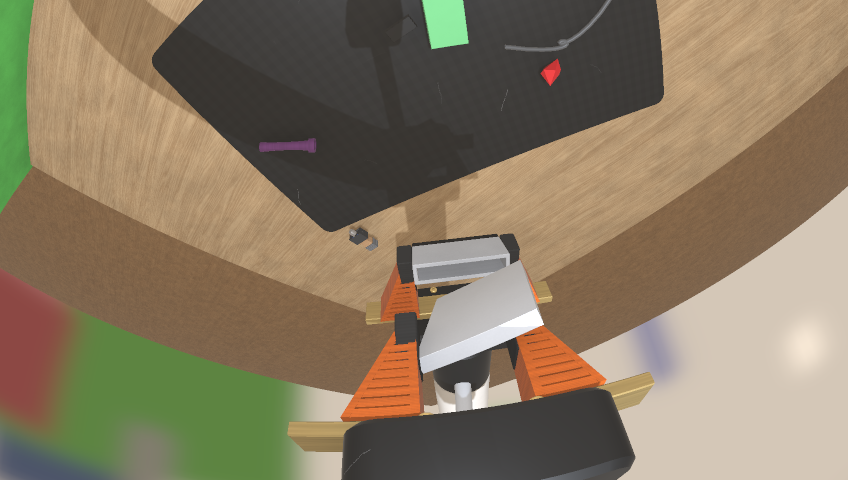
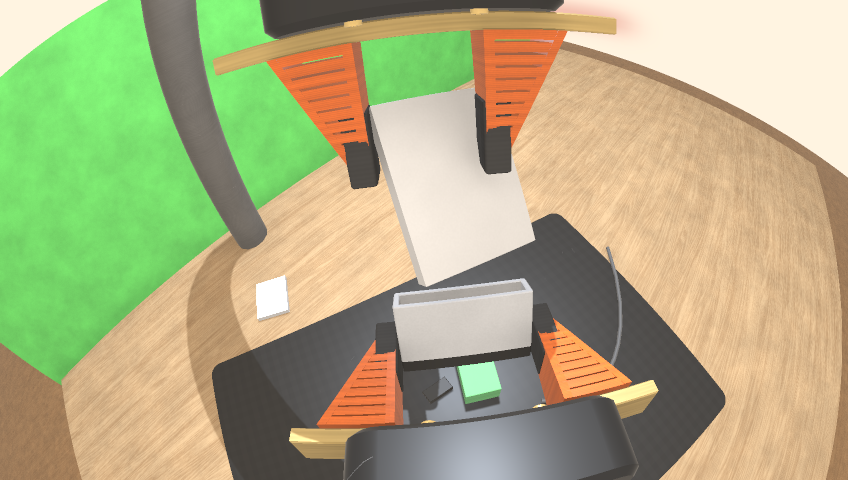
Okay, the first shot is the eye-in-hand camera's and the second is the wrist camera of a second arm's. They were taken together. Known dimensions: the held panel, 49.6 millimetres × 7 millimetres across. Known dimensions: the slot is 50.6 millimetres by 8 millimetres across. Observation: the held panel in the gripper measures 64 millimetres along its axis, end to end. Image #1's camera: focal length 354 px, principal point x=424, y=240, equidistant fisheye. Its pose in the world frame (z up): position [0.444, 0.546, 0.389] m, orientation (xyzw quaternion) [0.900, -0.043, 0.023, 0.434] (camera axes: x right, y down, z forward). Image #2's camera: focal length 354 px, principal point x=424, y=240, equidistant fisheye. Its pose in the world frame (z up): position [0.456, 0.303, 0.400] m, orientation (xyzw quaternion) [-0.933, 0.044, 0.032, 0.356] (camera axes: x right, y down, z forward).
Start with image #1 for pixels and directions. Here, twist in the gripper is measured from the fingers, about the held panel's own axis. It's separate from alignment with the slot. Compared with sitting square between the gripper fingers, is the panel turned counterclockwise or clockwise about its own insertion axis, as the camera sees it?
Counterclockwise

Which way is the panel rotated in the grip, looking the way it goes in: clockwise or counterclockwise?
counterclockwise

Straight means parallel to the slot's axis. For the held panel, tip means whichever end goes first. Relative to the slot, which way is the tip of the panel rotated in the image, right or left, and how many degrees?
Right, 8 degrees

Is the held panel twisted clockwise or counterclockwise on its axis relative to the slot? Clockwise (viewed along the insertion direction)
Counterclockwise

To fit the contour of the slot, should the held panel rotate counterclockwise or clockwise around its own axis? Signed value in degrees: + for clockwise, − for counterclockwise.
23

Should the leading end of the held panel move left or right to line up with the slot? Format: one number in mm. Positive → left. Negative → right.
6.6

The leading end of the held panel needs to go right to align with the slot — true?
No

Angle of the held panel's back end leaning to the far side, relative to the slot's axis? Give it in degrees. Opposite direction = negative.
-13

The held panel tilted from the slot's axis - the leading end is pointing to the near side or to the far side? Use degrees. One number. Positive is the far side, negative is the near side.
13

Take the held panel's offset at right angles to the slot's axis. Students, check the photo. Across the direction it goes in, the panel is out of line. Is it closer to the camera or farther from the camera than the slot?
Farther

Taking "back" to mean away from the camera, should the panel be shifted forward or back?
forward
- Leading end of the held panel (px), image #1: x=480, y=285
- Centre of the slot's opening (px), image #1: x=462, y=269
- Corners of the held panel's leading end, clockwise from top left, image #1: x=436, y=298, x=520, y=259, x=525, y=271, x=442, y=309
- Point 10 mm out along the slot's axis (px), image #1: x=465, y=278
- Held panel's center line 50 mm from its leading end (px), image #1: x=478, y=327
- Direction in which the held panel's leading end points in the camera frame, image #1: [0.17, -0.21, 0.96]
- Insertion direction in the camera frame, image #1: [-0.04, -0.37, 0.93]
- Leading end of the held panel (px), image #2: x=480, y=261
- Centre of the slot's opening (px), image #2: x=462, y=292
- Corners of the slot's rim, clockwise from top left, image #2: x=399, y=295, x=520, y=280, x=526, y=289, x=398, y=304
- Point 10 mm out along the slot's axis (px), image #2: x=460, y=269
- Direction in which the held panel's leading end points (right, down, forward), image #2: [0.29, 0.95, 0.13]
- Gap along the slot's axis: 14.0 mm
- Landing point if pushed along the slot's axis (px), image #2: x=482, y=294
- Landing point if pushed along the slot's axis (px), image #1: x=476, y=273

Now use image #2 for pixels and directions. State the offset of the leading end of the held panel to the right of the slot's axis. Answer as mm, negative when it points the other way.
8.0
